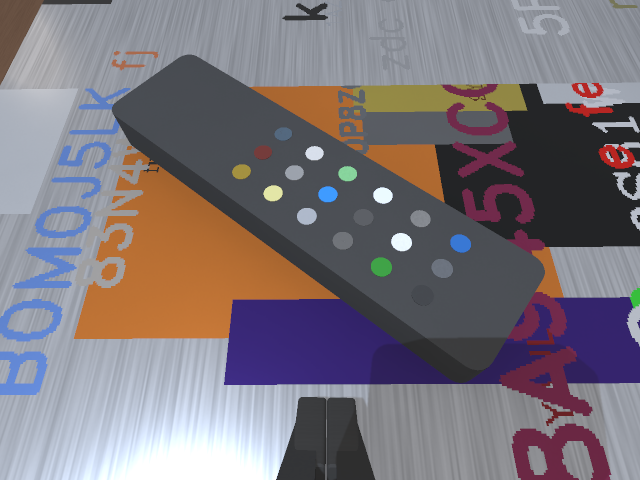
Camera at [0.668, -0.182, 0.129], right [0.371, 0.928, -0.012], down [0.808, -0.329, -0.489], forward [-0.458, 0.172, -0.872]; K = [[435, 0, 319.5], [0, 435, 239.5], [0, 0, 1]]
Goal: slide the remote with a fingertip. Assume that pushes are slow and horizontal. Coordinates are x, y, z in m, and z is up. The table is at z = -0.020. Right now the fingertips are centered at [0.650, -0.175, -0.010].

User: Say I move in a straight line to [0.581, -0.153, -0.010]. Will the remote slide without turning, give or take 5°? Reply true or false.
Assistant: false
